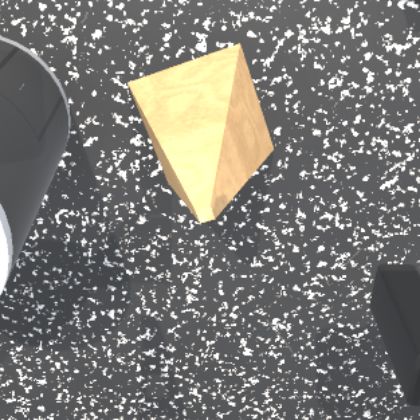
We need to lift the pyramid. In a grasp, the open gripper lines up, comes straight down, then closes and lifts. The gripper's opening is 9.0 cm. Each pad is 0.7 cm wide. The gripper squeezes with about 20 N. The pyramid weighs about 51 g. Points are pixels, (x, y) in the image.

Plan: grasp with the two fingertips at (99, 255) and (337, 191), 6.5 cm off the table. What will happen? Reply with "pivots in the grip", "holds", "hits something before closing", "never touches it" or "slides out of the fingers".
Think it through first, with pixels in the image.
Way in: clear.
Between the pads: nothing. They close 0.5 cm to the side of it.
Answer: never touches it
